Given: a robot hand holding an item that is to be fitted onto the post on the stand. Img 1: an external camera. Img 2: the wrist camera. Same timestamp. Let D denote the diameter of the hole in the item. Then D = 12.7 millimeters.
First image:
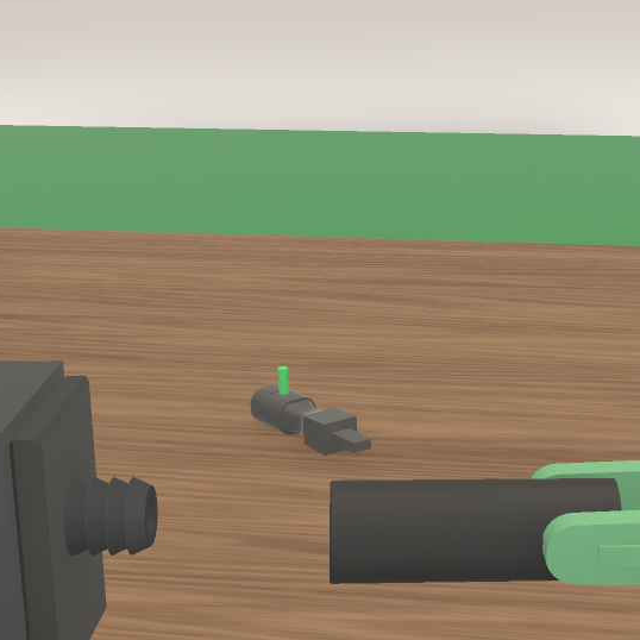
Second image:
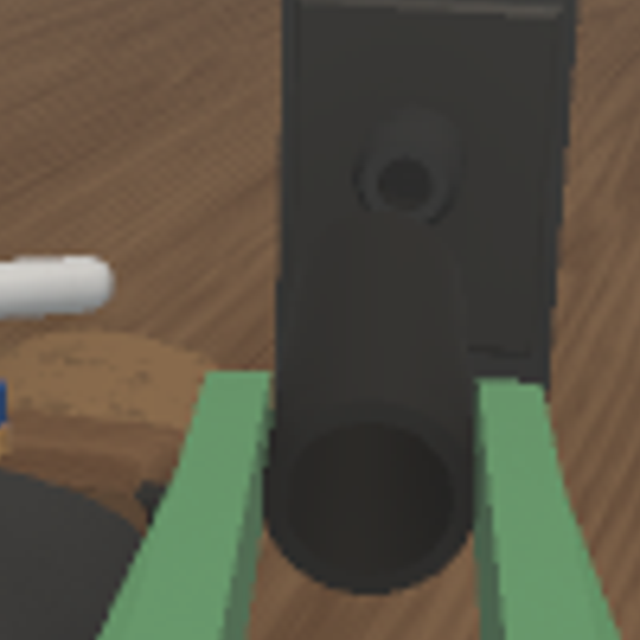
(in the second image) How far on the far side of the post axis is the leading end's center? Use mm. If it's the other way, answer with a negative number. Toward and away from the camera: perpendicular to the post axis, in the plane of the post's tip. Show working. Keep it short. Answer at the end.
The second image: leading end at [377, 288], post at [404, 184]
The first image: leading end at [330, 531], post at [151, 515]
Let g be the gap along the axis, d the offset away from the second image's camera, and s the offset to the right in the second image
s ≈ 0.7 mm
In the second image it looks 10.4 mm out along the axis: 0.27 g + 0.96 d - 0.01 s = 10.4
In the first image it looks 27.9 mm out along the axis: 0.98 g + 0.03 d + 0.21 s = 27.9
Solving: g = 28.2 mm, d = 2.9 mm
Answer: 2.9
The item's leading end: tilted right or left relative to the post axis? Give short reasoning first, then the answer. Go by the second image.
Leading end at [377, 288]
30 mm back along its center line: [372, 414]
If it were straight, that would be at [341, 399]
The difference has a component of 34.1 px right
At about 12.12 px/mm, that's 34.1 / 12.12 = 2.8 mm
Its tail end leans asin(2.8 / 30) = 5° that way, so its leading end points left
Answer: left
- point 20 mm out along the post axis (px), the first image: [277, 514]
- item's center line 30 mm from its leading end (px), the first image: [517, 529]
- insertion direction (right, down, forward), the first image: [-1.00, 0.01, 0.00]
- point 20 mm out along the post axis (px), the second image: [387, 234]
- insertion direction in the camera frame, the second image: [0.09, -0.35, 0.93]
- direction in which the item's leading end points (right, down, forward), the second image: [0.01, -0.39, 0.92]
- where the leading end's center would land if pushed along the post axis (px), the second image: [403, 211]
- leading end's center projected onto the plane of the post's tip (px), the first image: [152, 533]
